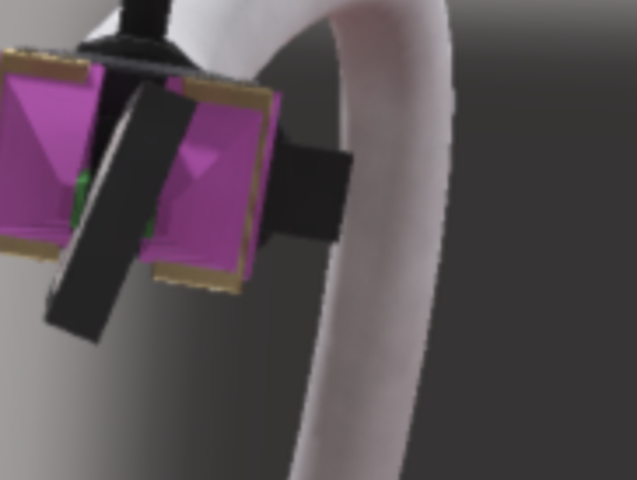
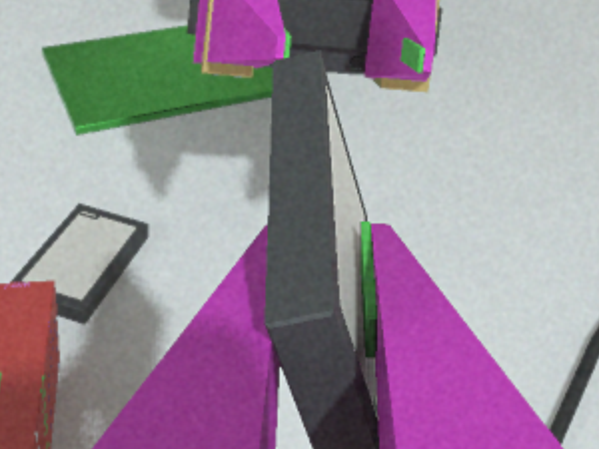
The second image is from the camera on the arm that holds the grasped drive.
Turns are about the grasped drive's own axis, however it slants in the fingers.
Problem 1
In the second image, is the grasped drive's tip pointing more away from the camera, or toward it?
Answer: away

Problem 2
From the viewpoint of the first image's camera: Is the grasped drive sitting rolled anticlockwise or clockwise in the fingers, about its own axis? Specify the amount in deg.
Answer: 14 degrees clockwise
